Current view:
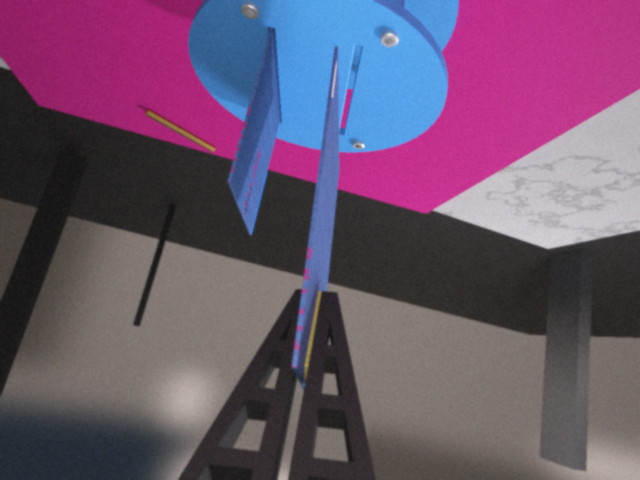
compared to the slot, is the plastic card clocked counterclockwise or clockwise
counterclockwise
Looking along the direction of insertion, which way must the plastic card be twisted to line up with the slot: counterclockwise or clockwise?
clockwise
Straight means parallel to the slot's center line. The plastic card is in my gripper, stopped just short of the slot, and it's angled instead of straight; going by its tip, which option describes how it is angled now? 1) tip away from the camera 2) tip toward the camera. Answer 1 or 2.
1
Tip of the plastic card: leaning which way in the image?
Left
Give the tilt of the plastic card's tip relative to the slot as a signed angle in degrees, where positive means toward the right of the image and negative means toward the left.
-4°
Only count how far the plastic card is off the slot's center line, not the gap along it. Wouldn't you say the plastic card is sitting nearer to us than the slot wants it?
Yes
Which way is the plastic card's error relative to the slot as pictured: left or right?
Left
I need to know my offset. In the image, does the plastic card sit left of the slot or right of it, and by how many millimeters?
Left of it, 2.2 mm
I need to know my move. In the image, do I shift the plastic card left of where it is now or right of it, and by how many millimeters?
Right of it, 2.2 mm
